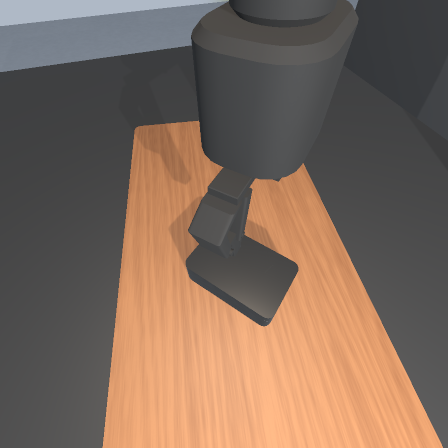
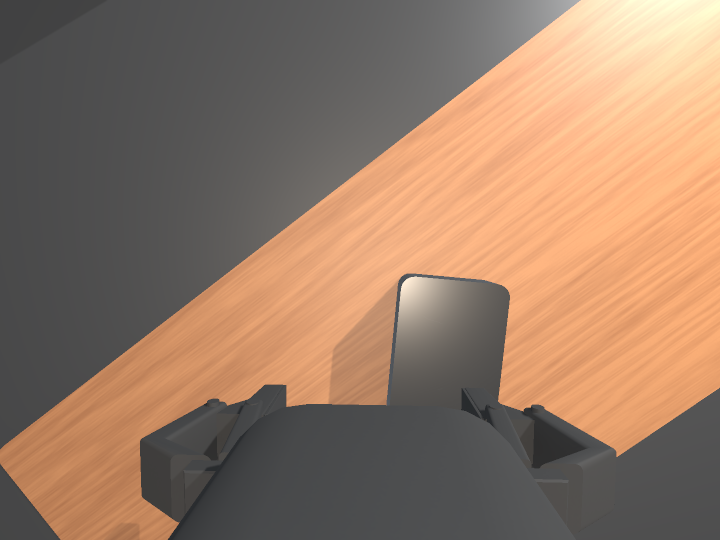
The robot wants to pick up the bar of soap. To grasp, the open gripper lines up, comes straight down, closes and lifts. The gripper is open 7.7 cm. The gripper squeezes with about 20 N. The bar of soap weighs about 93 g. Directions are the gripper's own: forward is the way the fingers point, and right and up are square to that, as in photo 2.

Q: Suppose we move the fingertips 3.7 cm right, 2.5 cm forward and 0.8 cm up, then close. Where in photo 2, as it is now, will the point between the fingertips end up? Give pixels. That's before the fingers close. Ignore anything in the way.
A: (447, 369)

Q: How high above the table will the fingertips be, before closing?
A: 2.9 cm

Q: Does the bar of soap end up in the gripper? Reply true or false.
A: false

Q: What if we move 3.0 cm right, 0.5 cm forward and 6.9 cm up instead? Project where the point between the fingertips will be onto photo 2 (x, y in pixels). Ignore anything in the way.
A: (442, 247)

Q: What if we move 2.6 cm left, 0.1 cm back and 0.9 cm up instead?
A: (314, 385)
